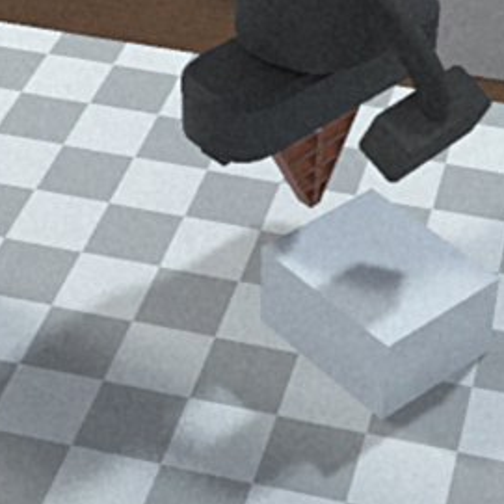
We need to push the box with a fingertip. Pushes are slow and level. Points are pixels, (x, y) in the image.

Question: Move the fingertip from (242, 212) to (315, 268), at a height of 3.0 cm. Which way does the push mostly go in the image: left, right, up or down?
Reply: right

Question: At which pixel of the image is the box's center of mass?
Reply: (376, 299)

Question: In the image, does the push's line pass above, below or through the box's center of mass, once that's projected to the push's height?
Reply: Below it

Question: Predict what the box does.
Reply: It slides, and turns counterclockwise by about 5° (seen from above).
